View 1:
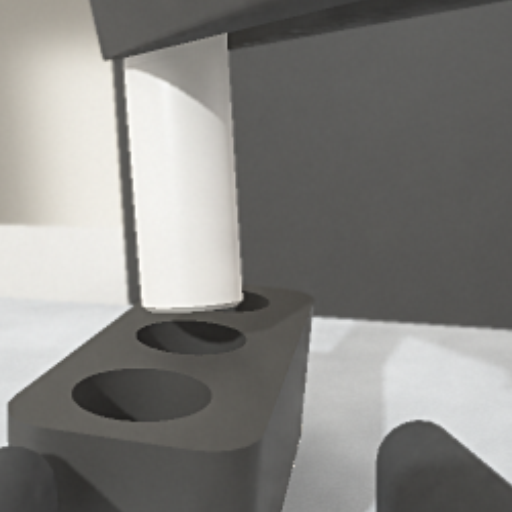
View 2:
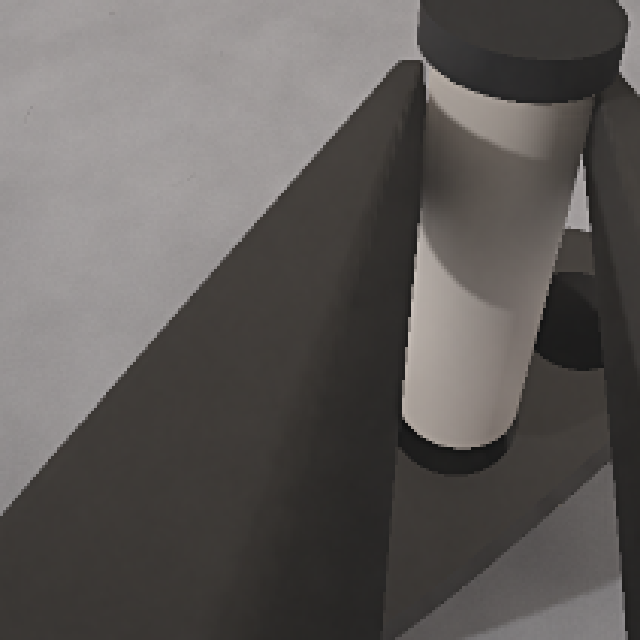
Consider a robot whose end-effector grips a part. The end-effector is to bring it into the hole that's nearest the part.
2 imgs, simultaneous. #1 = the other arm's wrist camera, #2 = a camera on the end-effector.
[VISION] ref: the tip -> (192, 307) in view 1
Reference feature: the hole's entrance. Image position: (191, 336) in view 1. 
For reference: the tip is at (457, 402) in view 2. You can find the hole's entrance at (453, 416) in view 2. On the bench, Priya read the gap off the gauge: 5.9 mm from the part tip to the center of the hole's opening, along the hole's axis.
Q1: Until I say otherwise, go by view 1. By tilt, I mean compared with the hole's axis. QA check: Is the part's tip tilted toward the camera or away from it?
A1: The tip is tilted 10° toward the camera.

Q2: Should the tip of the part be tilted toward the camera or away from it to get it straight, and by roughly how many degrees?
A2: Away from the camera, 10°

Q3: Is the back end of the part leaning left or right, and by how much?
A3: Left, 7°
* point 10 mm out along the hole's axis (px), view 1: (193, 286)
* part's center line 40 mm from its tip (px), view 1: (178, 93)
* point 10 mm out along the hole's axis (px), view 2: (459, 392)
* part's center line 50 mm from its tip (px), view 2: (498, 164)
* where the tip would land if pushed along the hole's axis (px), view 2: (453, 416)
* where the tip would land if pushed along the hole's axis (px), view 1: (191, 336)

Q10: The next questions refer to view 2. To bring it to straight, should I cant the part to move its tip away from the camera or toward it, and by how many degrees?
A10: Tip away from the camera, 12°

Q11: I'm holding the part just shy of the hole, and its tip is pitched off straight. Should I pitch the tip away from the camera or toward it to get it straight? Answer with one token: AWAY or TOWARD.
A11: AWAY
